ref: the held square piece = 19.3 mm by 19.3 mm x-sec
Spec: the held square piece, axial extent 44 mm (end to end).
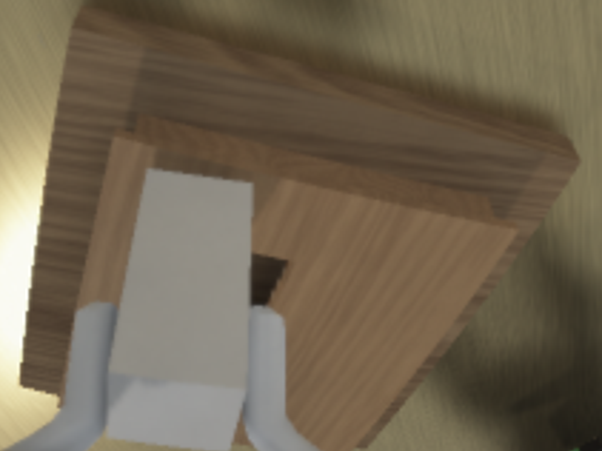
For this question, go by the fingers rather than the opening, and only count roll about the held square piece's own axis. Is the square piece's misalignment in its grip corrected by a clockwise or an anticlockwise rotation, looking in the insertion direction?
Anticlockwise

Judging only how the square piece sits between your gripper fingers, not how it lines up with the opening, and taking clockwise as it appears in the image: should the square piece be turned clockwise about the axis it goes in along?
No

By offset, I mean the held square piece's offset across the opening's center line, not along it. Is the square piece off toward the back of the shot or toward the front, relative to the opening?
Toward the front

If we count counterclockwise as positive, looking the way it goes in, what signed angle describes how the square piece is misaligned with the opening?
8°

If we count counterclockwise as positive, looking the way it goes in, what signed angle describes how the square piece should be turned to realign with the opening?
-8°

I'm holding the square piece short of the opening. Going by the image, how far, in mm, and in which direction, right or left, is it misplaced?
8.5 mm, left

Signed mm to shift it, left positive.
-8.5 mm

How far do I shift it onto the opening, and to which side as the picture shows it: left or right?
8.5 mm to the right
